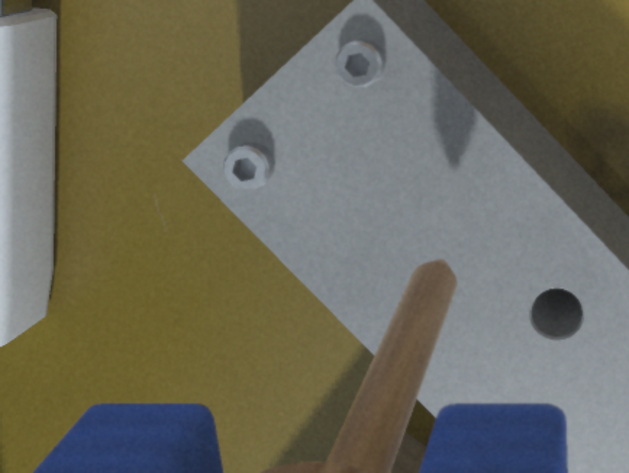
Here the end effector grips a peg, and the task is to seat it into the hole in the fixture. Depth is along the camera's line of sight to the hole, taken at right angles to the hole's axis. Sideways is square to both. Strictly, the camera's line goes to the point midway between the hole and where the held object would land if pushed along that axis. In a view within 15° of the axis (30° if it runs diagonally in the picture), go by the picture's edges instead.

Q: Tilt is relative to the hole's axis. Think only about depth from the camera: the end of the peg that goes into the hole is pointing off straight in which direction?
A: Toward the camera

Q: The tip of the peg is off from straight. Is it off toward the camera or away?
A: toward

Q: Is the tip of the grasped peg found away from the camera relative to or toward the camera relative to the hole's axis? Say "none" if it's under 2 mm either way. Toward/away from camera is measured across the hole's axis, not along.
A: Toward

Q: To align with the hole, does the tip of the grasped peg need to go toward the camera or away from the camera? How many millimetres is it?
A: Away, 4 mm

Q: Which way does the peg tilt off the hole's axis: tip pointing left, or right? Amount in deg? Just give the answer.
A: Left, 4 degrees

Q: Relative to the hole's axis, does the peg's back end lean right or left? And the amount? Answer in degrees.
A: Right, 4 degrees
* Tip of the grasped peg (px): x=441, y=263
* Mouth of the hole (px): x=556, y=313
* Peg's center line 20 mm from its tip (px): x=372, y=432
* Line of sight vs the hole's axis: 32 degrees
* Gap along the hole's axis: 5 mm
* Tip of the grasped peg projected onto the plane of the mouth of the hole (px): x=453, y=242
